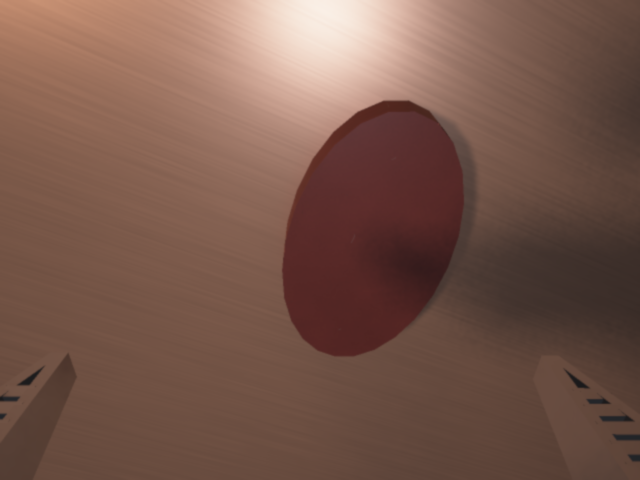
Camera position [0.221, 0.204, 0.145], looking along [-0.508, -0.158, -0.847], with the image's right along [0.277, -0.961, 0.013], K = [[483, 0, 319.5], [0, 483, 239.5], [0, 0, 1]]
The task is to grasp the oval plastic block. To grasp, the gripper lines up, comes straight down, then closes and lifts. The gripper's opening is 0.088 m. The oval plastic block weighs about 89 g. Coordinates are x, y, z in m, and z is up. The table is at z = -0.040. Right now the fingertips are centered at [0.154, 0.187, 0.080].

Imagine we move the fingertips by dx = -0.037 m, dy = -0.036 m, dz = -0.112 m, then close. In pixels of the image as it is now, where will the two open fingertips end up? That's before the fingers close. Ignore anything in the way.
[265, 245] and [466, 247]

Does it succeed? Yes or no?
Yes

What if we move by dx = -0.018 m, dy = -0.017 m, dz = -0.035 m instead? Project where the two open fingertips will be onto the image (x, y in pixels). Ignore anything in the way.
[190, 323] and [508, 326]
